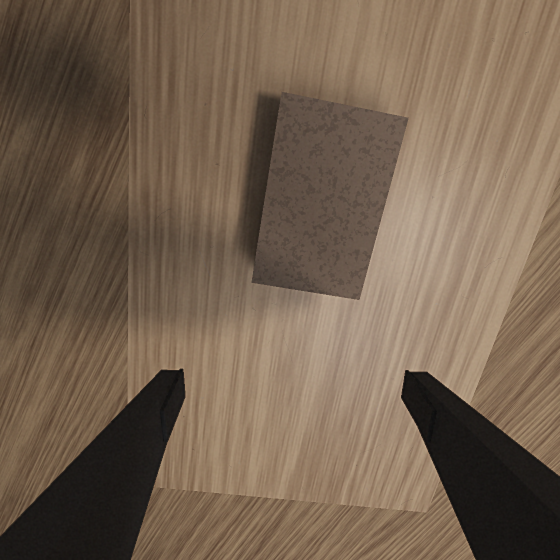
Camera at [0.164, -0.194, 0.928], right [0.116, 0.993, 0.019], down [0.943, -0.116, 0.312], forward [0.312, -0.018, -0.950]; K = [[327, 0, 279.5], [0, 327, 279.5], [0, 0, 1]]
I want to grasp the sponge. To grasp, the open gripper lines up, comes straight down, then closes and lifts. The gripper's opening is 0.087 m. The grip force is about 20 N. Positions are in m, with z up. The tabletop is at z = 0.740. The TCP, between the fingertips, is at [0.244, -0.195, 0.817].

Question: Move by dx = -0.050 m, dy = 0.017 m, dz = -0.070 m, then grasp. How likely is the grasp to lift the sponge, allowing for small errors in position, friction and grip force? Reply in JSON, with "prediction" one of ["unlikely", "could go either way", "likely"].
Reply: {"prediction": "likely"}

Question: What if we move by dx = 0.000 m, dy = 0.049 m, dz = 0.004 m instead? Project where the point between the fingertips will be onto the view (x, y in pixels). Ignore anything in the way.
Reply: [422, 375]

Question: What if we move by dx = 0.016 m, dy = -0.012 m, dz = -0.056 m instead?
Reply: [270, 349]
